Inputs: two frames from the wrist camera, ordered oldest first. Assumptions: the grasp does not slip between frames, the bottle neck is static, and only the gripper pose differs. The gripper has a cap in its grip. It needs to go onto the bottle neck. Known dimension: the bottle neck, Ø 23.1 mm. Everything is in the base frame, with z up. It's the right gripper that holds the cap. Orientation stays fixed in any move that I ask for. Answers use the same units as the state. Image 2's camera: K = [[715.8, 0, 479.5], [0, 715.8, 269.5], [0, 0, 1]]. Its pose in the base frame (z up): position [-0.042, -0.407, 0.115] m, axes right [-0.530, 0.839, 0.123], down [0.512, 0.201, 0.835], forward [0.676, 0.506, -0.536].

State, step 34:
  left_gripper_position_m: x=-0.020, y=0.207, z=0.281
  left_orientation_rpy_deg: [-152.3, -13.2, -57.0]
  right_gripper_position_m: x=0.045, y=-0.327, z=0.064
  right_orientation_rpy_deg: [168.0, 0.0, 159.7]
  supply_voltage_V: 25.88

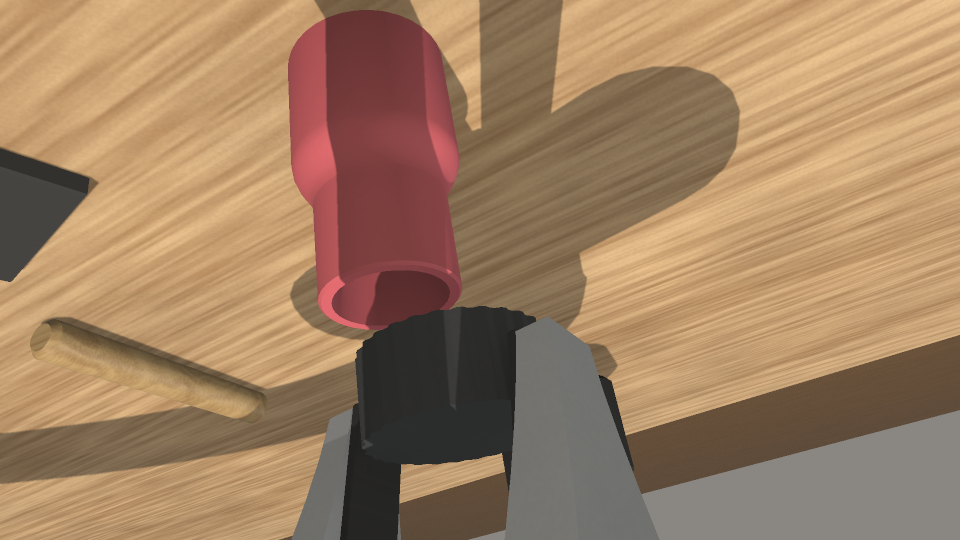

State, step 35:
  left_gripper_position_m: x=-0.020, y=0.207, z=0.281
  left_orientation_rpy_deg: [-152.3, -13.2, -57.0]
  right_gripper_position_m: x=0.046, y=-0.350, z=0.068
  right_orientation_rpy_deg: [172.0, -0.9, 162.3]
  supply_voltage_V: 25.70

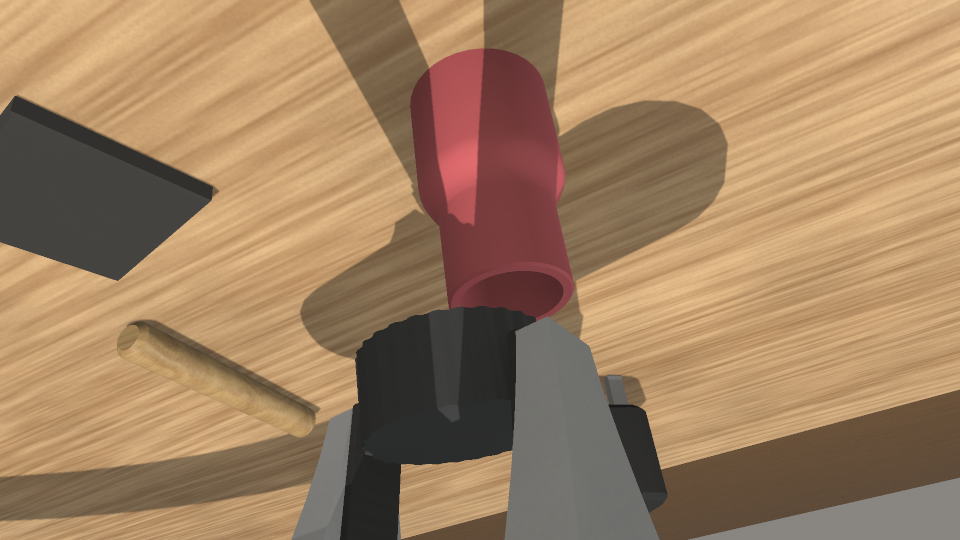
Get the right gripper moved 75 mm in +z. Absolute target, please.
x=0.046, y=-0.350, z=0.143

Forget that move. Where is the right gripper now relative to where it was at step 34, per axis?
x=0.001, y=-0.023, z=0.004

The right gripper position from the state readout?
x=0.046, y=-0.350, z=0.068
